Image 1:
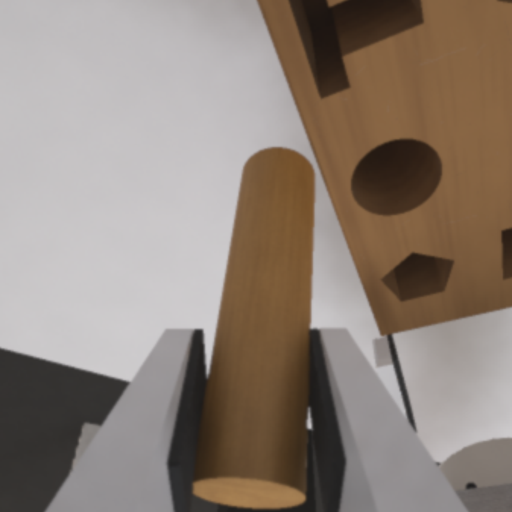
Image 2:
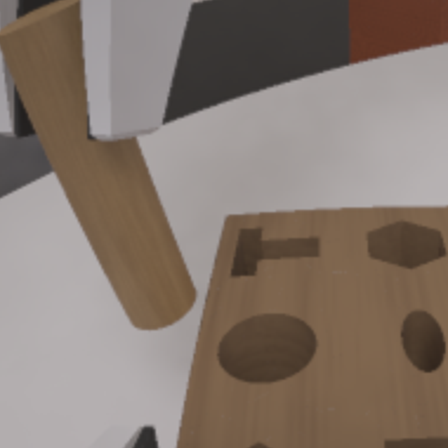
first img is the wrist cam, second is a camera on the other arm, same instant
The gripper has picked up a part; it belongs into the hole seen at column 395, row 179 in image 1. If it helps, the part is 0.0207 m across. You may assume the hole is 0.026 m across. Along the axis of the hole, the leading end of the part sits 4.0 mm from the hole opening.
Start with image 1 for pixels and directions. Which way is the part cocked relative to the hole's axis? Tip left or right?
right

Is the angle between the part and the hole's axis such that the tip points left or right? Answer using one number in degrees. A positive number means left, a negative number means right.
-5.3

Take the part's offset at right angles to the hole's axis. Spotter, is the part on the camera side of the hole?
Yes

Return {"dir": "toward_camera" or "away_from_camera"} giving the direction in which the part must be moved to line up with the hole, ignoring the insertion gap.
{"dir": "away_from_camera"}

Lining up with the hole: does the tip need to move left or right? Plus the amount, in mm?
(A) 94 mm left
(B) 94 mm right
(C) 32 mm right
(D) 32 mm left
C

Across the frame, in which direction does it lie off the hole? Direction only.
left

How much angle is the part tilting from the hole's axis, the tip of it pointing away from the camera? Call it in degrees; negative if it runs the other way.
-3.8

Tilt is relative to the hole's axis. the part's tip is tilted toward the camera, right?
yes
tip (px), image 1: [278, 178]
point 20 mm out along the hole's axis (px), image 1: [408, 224]
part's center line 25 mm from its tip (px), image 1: [272, 244]
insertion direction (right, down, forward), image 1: [0.00, -0.78, 0.63]
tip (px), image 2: [162, 303]
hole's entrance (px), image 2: [266, 346]
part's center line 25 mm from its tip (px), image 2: [130, 233]
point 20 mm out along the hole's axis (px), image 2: [256, 285]
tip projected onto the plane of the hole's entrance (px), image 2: [165, 314]
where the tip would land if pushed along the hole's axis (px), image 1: [278, 170]
